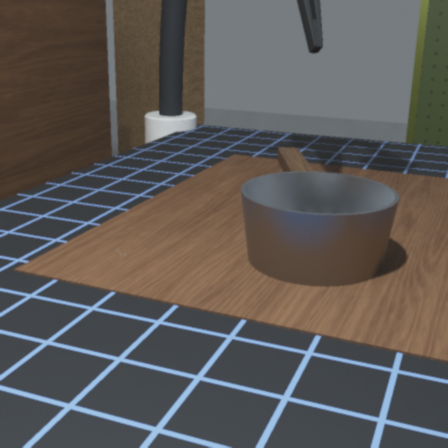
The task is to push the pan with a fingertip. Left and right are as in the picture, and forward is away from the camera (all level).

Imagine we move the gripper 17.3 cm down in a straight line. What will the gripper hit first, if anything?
The pan
